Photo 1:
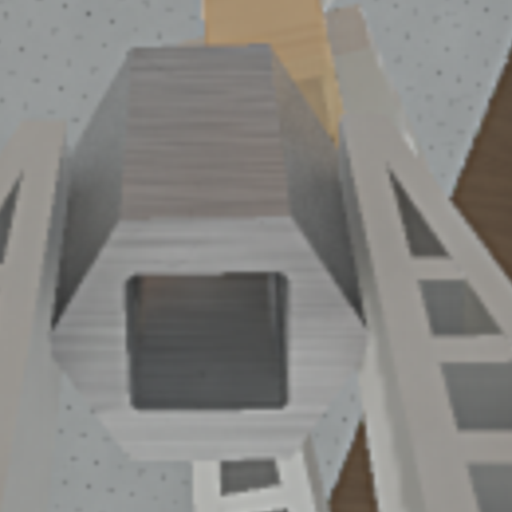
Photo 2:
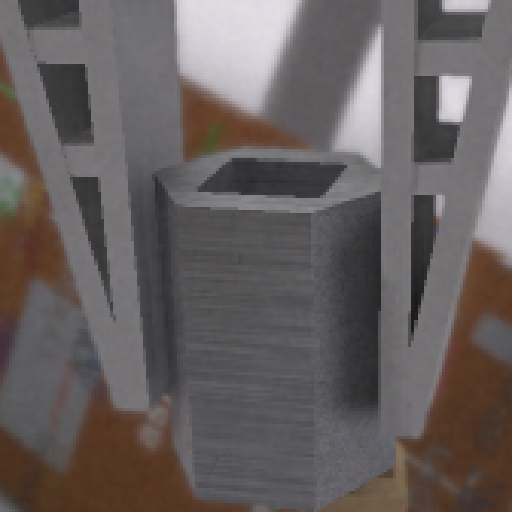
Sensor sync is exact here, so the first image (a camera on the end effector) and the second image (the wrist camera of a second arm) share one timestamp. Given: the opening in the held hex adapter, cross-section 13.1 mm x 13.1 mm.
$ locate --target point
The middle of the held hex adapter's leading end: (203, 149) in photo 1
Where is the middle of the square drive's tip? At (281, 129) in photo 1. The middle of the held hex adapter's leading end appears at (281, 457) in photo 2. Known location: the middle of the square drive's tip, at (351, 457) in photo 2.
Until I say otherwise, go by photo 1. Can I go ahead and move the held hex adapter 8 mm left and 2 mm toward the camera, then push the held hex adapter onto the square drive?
Not yet. That move goes the wrong way. Roll the held hex adapter 12° counterclockwise, as seen from its tail end. Shift the held hex adapter 8 mm right and 2 mm toward the camera. Then slide it straight on.
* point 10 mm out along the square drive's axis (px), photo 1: (287, 179)
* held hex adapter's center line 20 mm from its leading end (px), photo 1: (206, 257)
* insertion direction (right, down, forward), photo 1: [0.03, -0.36, 0.93]
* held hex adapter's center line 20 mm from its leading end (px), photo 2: (277, 293)
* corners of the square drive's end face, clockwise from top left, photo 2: (306, 435), (395, 435), (398, 479), (303, 479)
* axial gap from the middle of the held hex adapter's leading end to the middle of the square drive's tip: 0 mm
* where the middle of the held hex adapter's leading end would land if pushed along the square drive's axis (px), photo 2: (282, 458)
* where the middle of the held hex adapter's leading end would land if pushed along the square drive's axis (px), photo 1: (203, 148)

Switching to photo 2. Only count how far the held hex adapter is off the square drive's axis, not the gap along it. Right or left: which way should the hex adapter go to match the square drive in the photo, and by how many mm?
Right, 8 mm

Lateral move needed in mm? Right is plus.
8 mm
